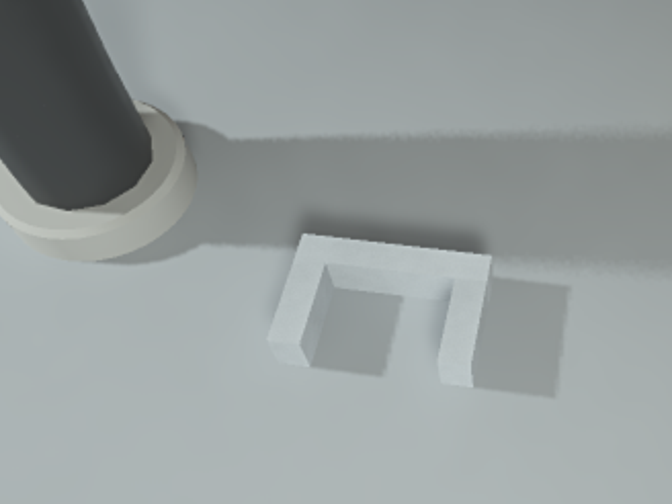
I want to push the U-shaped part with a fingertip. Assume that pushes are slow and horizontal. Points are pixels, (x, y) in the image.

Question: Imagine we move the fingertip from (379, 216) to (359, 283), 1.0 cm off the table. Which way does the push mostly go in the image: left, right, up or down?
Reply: down

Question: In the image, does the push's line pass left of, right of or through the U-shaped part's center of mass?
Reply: Left of it

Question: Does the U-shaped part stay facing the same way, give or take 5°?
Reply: No
